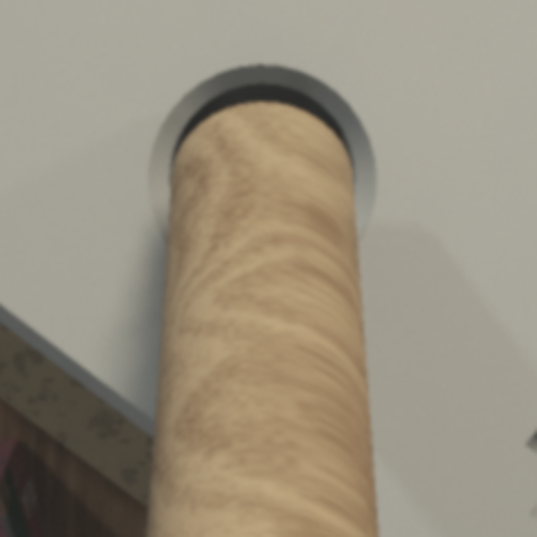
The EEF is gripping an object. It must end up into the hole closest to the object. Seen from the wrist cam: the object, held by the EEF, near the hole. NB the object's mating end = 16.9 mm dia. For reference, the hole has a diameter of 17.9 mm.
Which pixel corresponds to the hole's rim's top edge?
(262, 85)

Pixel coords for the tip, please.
(262, 186)

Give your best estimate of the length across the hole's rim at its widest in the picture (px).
192

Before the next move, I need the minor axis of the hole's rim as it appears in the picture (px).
188

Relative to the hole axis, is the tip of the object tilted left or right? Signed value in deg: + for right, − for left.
0

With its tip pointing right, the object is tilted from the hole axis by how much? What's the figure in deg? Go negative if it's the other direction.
0

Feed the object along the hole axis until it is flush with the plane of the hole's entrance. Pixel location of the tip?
(261, 180)

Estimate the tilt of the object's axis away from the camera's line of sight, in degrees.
30

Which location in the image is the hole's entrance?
(262, 183)

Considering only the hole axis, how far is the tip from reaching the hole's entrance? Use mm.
Can't tell exactly when looking along the axis: about 0 to 7 mm. A side view would settle it.

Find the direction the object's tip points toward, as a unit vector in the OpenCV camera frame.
[0.00, -0.68, 0.74]

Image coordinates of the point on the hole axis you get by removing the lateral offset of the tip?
(262, 190)

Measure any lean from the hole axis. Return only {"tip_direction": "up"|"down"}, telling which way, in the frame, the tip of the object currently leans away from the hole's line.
{"tip_direction": "up"}

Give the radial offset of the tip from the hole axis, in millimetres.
0.3
